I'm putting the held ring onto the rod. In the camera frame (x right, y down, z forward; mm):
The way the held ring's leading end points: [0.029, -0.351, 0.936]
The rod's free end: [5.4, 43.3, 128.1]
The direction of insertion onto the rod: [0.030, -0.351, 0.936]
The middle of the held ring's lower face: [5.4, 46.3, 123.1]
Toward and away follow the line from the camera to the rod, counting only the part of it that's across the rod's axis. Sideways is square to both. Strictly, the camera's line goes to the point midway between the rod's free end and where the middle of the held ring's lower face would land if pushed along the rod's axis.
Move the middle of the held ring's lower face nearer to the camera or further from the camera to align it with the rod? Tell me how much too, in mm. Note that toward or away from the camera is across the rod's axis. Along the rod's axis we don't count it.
1 mm nearer

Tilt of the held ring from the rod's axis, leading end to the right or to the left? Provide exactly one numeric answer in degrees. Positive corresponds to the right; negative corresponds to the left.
0.0

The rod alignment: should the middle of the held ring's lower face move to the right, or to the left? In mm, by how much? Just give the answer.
0 mm

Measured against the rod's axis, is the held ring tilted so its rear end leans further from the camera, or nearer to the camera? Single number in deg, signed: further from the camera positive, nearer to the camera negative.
0.0
